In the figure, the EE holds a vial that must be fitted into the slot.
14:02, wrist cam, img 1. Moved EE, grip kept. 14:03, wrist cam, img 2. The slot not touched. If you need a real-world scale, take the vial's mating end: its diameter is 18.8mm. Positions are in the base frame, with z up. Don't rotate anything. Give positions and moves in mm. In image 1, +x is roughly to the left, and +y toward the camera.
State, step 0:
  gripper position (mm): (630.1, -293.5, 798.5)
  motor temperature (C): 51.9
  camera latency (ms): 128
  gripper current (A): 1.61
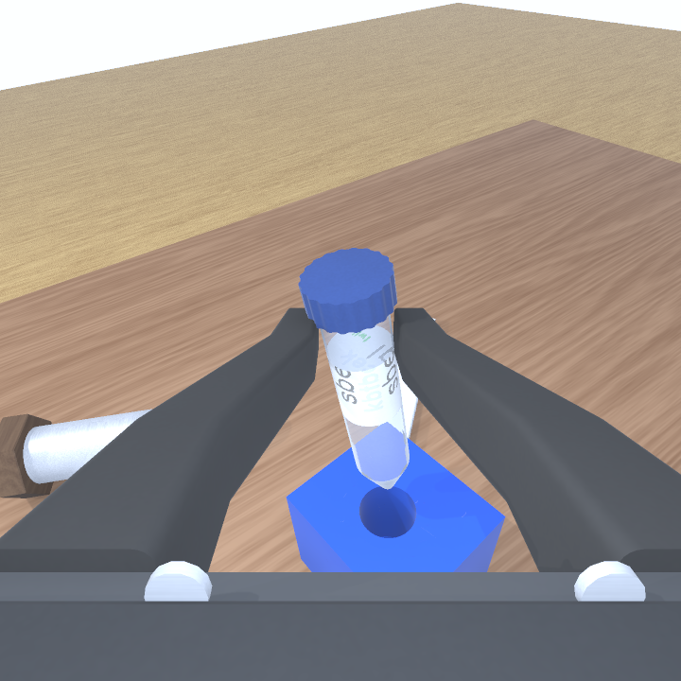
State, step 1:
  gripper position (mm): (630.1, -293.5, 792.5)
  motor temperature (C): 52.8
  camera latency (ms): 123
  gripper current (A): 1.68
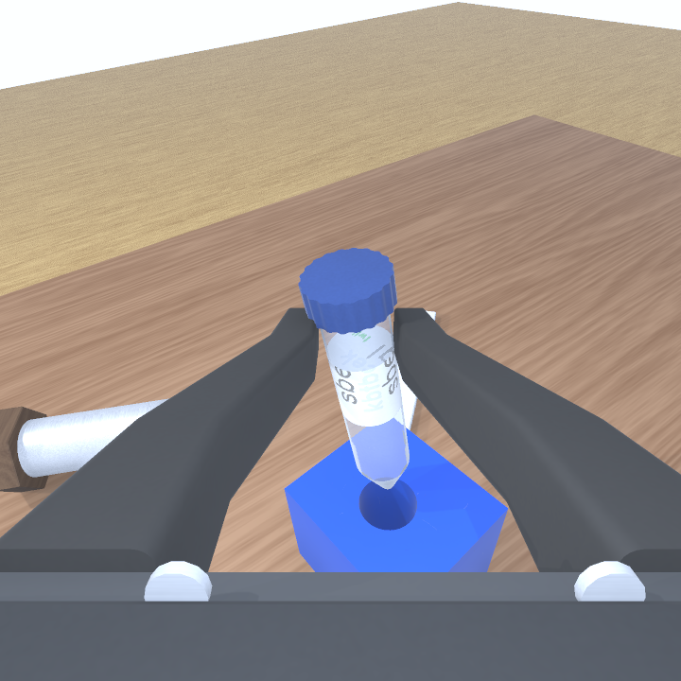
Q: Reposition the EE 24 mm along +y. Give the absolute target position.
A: (630.1, -269.5, 792.5)
